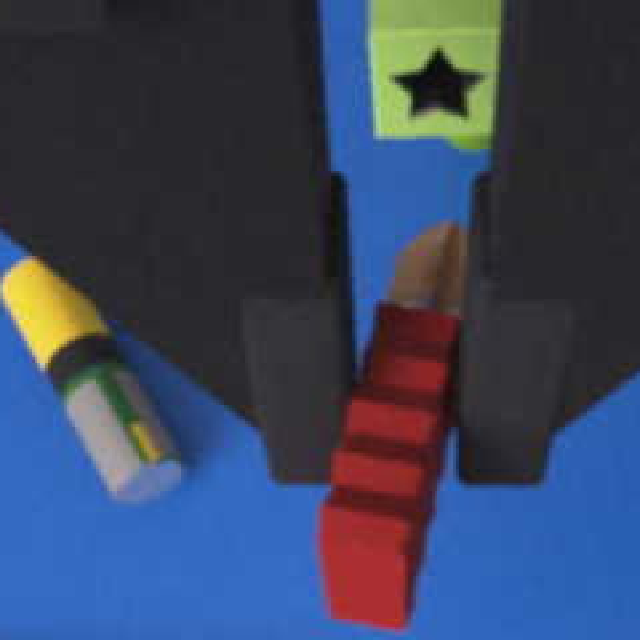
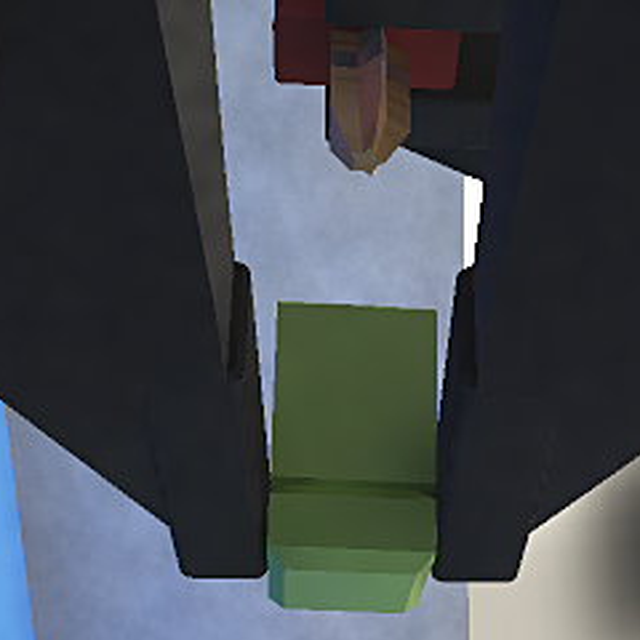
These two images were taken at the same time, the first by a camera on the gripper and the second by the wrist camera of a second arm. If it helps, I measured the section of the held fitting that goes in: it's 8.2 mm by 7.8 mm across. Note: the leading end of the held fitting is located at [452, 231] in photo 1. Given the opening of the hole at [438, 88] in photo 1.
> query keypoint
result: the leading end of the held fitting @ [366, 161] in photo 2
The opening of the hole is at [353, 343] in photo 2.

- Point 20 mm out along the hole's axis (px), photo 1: [439, 249]
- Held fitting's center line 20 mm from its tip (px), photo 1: [407, 414]
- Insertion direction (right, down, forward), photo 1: [0.01, -0.91, 0.41]
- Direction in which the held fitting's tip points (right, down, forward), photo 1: [0.21, -0.90, 0.38]
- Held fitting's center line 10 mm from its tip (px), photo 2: [366, 90]
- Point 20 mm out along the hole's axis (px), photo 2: [357, 156]
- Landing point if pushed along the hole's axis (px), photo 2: [362, 336]
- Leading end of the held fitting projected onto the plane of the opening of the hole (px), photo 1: [450, 81]
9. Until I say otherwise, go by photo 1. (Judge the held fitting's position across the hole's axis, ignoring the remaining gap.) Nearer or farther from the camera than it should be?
nearer
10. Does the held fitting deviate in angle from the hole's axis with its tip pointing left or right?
Right
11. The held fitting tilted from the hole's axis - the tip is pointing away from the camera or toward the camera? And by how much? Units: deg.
0°
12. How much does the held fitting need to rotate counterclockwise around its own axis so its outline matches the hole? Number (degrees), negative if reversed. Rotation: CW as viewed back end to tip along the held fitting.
+2
